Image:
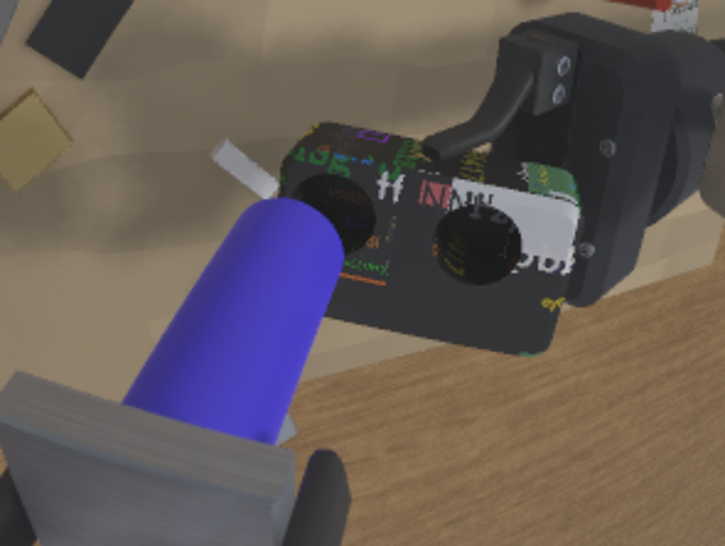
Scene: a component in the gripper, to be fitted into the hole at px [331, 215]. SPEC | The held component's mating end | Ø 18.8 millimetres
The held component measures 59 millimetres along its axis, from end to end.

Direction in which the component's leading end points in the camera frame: [0.02, -0.45, 0.89]
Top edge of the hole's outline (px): (327, 173)
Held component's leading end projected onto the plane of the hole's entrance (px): (349, 154)
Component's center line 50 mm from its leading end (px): (170, 486)
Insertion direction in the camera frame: [0.01, -0.36, 0.93]
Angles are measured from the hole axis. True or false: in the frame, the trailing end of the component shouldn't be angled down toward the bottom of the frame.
True
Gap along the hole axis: 47 mm
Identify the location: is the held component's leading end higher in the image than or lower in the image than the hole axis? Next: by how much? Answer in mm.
Higher, 15 mm
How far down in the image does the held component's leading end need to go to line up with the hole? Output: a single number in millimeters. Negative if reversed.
15
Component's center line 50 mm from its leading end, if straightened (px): (161, 456)
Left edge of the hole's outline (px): (289, 215)
